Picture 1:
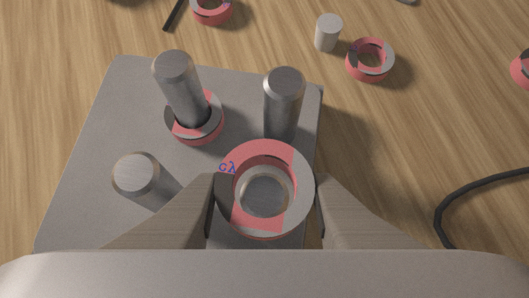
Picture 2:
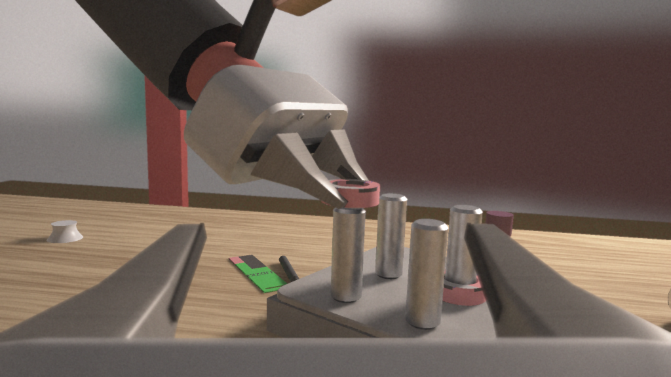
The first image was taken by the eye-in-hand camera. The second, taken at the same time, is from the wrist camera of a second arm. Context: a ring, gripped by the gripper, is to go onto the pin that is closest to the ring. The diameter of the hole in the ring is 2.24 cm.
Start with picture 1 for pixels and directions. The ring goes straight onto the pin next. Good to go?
Yes. It's lined up and straight, so guide it straight on.

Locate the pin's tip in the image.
[264, 195]

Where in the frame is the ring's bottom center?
[264, 192]

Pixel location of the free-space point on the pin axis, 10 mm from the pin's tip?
[264, 188]

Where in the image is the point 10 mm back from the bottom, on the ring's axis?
[264, 186]

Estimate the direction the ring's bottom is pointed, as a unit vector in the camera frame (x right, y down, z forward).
[0.00, 0.36, 0.93]

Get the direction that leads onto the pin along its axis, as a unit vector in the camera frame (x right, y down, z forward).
[0.00, 0.36, 0.93]

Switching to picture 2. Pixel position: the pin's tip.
[349, 207]

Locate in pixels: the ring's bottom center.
[350, 202]

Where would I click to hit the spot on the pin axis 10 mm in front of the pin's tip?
[350, 190]

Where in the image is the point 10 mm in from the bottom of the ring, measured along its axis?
[350, 185]

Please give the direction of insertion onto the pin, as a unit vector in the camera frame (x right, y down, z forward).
[-0.03, 0.98, 0.18]

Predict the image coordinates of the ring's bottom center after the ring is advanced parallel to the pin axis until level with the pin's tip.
[349, 207]

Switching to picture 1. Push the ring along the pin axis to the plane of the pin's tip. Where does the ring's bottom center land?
[264, 194]
